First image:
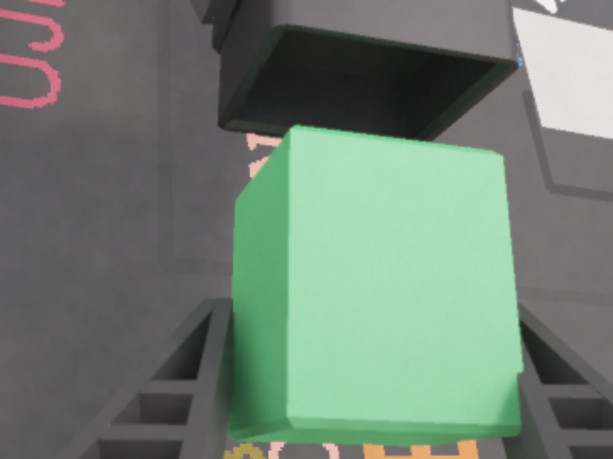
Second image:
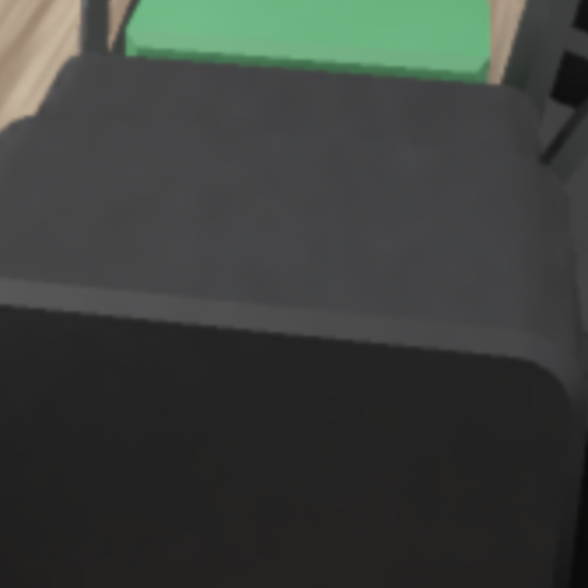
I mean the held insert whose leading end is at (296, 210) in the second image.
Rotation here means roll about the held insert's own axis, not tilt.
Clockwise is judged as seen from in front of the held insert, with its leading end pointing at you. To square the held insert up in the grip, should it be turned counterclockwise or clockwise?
Clockwise
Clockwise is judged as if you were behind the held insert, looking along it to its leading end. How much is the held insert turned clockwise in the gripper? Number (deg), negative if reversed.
19
